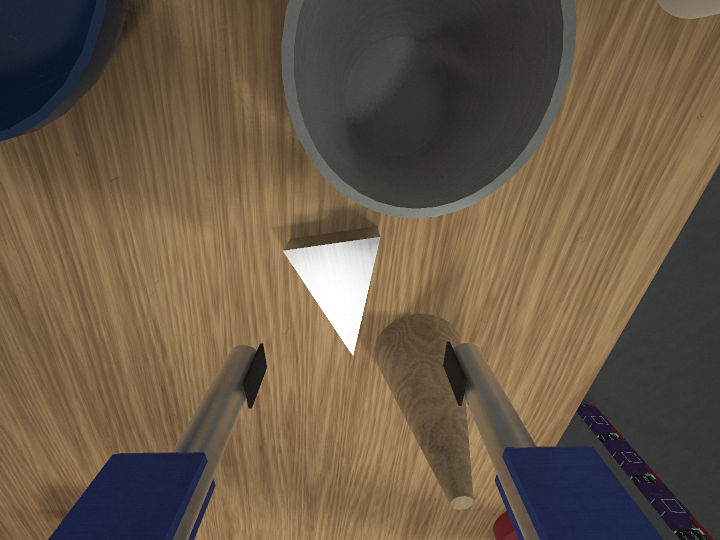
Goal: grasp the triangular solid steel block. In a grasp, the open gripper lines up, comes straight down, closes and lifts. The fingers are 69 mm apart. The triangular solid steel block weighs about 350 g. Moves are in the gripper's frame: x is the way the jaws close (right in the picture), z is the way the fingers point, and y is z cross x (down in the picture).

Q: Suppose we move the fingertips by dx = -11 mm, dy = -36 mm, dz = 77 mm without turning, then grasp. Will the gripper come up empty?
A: Yes
